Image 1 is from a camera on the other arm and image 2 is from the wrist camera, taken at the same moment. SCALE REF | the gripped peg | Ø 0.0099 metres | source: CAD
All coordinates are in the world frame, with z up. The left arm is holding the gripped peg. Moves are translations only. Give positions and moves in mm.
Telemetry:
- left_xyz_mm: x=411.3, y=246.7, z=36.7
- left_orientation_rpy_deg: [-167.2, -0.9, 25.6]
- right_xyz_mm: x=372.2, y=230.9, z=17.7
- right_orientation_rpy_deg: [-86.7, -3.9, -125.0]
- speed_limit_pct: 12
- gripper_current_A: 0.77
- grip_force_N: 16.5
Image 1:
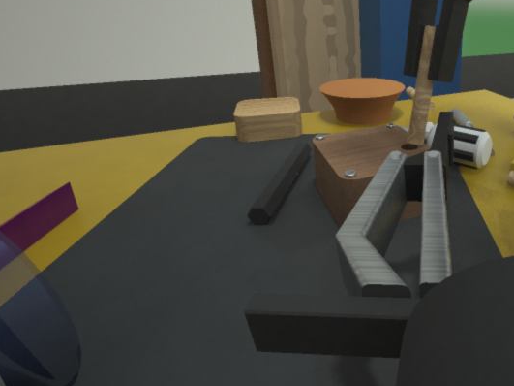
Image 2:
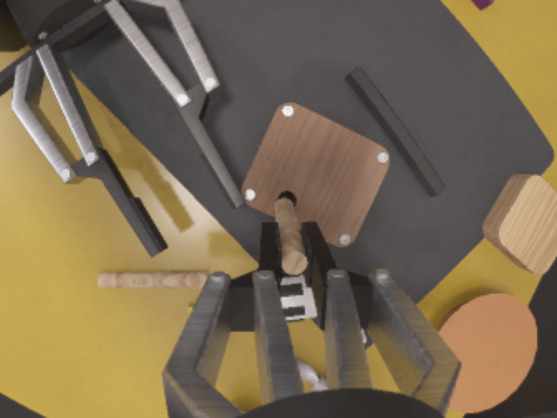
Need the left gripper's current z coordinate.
36.7
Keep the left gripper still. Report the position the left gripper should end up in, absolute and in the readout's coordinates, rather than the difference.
x=411.3, y=246.7, z=36.7
